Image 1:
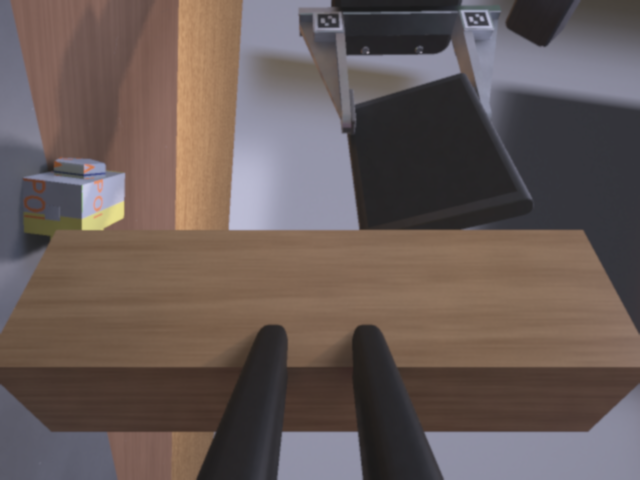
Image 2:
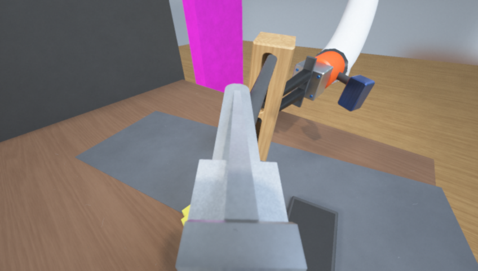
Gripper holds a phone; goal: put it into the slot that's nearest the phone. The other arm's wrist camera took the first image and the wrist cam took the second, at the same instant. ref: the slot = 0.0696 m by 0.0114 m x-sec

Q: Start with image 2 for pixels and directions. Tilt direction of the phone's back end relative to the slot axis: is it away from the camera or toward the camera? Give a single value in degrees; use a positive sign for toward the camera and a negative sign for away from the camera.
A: -2.0
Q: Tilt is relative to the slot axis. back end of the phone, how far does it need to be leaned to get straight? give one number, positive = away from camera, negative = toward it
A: -2.0°
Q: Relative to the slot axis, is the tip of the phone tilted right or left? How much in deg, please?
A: 0.7° right
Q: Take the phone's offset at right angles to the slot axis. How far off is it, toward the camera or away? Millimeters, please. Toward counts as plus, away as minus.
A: +9.4 mm
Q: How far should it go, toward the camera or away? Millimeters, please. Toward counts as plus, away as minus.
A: -9.4 mm
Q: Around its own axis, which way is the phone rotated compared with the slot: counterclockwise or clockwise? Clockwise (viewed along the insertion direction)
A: clockwise
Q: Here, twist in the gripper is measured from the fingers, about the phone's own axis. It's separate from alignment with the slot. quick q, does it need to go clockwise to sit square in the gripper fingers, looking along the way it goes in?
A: no
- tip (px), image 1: (444, 226)
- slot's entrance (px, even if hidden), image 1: (431, 273)
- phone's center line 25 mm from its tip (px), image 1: (432, 185)
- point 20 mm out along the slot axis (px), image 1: (422, 232)
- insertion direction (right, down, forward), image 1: [0.00, 0.73, -0.69]
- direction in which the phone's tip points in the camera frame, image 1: [0.03, 0.71, -0.70]
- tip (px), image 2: (257, 87)
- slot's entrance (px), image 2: (263, 86)
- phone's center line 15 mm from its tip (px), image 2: (254, 95)
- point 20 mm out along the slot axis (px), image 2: (260, 94)
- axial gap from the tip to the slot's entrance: 26.2 mm
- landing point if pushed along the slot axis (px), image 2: (261, 77)
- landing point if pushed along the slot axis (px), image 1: (458, 279)
